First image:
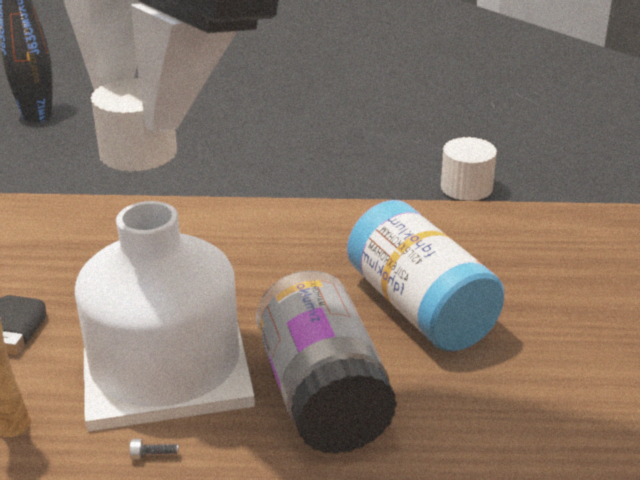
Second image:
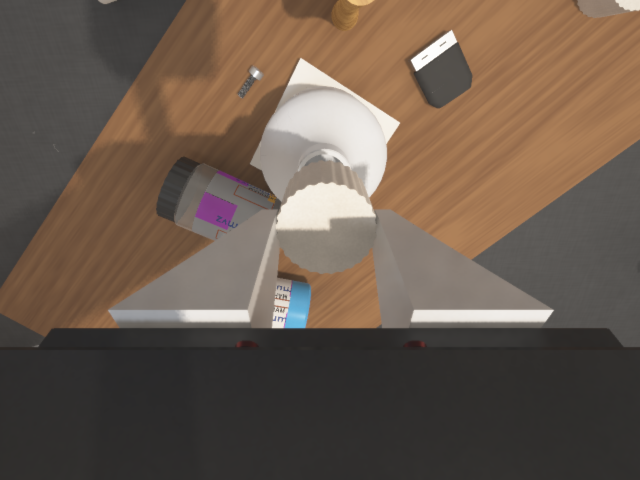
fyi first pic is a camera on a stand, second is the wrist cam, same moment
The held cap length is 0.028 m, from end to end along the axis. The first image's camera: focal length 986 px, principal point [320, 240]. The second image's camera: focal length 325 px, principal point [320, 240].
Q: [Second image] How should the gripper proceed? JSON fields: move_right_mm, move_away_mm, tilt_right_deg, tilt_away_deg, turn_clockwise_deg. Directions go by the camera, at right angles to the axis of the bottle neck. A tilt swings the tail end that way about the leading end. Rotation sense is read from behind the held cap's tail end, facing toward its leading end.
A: {"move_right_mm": -0.3, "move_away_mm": 0.1, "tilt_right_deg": 0, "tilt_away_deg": 0, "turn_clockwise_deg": 0}
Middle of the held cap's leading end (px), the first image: [138, 152]
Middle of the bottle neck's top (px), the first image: [147, 216]
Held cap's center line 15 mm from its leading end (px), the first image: [134, 122]
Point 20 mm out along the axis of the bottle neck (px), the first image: [142, 179]
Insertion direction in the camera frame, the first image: [0.01, 0.83, 0.55]
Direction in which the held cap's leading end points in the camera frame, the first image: [0.01, 0.83, 0.56]
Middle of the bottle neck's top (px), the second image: [324, 177]
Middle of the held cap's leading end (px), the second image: [325, 201]
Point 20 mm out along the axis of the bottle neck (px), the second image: [324, 190]
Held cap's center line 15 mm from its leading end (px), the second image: [326, 215]
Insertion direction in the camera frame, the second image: [0.00, -0.46, 0.89]
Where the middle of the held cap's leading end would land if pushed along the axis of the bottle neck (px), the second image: [324, 177]
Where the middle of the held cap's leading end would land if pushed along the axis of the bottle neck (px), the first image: [146, 216]
